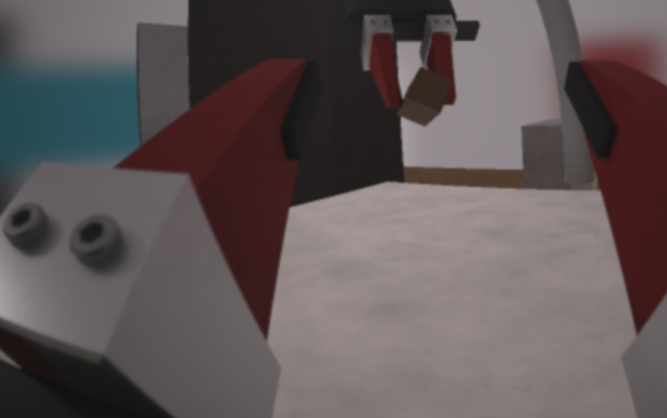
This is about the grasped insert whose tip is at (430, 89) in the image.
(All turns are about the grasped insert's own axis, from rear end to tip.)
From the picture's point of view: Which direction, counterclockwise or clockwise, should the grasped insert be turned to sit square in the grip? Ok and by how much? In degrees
counterclockwise, 27°
